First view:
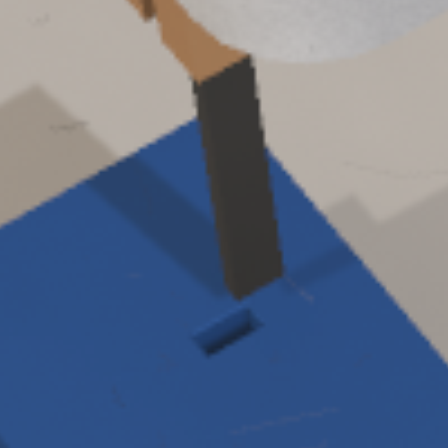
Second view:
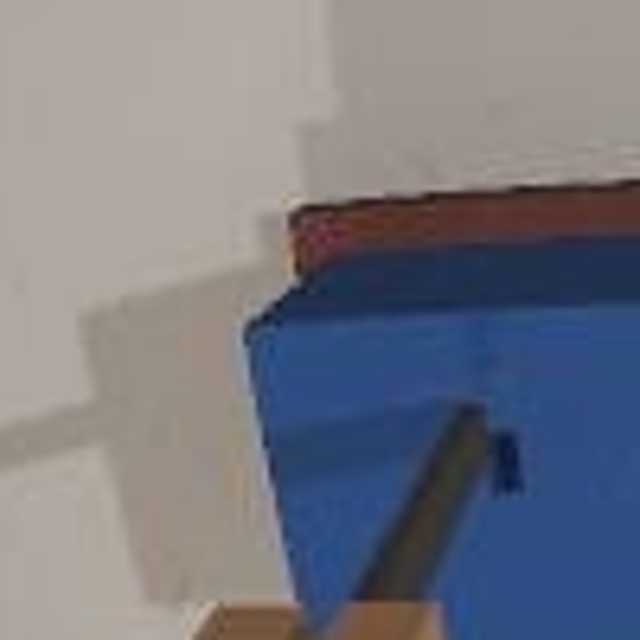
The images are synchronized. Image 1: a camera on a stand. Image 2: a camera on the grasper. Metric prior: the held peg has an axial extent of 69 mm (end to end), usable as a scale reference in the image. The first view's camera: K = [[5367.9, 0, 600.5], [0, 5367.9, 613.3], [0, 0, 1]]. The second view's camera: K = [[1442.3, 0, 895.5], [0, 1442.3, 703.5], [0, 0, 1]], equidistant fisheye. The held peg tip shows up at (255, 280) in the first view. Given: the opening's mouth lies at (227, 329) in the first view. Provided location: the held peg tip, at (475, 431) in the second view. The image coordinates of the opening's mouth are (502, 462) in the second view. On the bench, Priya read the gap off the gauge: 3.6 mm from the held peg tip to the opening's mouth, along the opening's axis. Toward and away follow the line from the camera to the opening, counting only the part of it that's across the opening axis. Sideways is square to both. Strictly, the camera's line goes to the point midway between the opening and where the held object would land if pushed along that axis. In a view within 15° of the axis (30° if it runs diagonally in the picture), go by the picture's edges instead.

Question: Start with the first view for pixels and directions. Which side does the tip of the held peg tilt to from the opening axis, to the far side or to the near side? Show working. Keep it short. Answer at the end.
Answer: If it were straight, the held peg would be seen about 37° from end-on
It's seen about 35° from end-on
Its back end leans 37 - 35 = 2° to the near side, so its tip points to the far side
So: far side
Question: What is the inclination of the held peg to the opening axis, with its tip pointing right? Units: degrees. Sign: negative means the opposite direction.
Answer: -1
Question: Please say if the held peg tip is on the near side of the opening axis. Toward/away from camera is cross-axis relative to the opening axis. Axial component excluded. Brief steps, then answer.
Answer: The first view: tip at (255, 280), opening at (227, 329)
The second view: tip at (475, 431), opening at (502, 462)
Let g be the gap along the axis, d the offset away from the first view's camera, and s the offset to the right in the first view
s ≈ 4.6 mm
In the first view it looks 5.3 mm out along the axis: 0.6 g + 0.8 d = 5.3
In the second view it looks -4.7 mm across the axis (right is positive): -0.98 d - 0.2 s = -4.7
Solving: g = 3.7 mm, d = 3.9 mm
So: no
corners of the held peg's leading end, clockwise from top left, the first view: (225, 286), (272, 259), (284, 275), (237, 302)
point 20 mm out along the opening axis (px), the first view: (208, 232)
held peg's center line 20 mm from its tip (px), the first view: (240, 188)
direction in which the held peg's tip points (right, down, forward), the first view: [0.03, 0.51, 0.86]
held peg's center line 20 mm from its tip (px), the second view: (437, 501)
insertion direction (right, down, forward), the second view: [-0.01, -0.54, 0.84]
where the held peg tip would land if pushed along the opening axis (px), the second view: (482, 419)
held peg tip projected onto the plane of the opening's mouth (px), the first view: (258, 298)
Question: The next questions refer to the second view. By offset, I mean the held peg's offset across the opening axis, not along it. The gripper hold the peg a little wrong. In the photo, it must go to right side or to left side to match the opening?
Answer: Right side
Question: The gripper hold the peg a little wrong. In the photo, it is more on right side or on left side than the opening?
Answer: Left side
